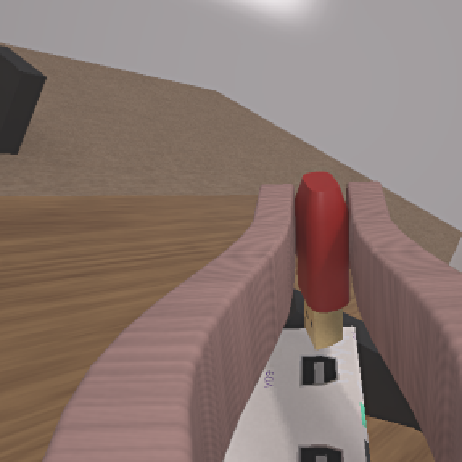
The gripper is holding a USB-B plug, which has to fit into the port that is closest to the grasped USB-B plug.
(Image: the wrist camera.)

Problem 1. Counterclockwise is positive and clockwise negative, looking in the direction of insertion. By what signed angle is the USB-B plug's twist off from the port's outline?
+18°
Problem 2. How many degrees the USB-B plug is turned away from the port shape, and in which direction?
18° counterclockwise
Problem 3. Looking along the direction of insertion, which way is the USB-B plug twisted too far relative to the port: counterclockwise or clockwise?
counterclockwise
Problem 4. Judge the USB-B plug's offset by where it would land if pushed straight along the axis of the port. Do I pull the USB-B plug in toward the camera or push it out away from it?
Pull it in toward the camera, 4 mm.
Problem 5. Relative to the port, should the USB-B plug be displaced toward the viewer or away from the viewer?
Toward the viewer
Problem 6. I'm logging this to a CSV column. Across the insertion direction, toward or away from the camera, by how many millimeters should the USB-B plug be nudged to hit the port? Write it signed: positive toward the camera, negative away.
4
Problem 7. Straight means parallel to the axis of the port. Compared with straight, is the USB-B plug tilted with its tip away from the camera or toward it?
It's tilted with its tip away from the camera.
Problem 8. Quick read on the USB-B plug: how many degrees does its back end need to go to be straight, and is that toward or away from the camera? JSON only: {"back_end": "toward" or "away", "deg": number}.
{"back_end": "away", "deg": 2}
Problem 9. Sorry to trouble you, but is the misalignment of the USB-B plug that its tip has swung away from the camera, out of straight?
Yes
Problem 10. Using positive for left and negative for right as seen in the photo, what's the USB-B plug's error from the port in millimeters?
-2 mm
